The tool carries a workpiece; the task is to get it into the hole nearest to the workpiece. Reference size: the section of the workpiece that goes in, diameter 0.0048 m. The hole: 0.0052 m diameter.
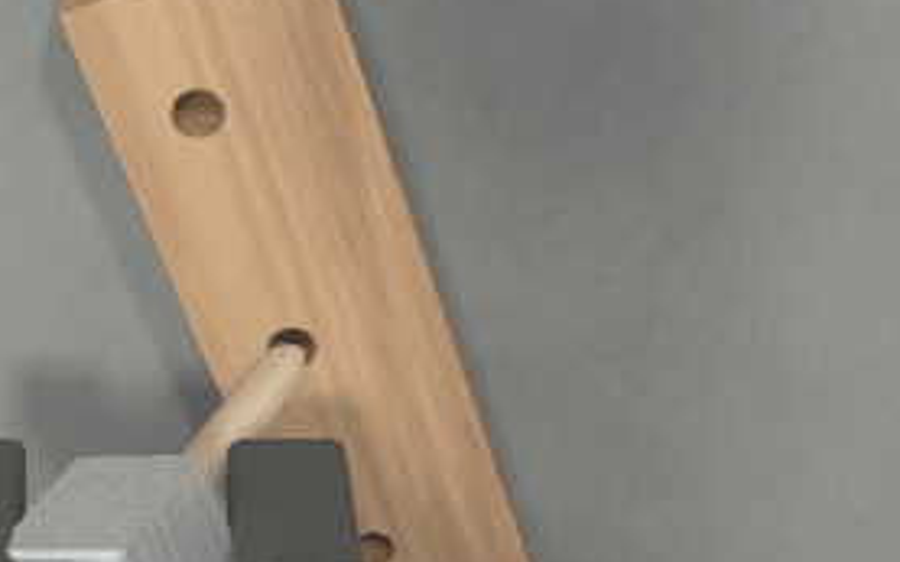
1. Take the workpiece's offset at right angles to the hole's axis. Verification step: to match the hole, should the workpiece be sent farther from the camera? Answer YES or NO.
YES
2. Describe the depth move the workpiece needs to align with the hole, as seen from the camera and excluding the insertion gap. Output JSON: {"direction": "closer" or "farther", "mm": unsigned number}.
{"direction": "farther", "mm": 0.8}
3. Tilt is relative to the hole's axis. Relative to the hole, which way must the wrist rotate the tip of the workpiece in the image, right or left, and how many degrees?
Left, 28 degrees
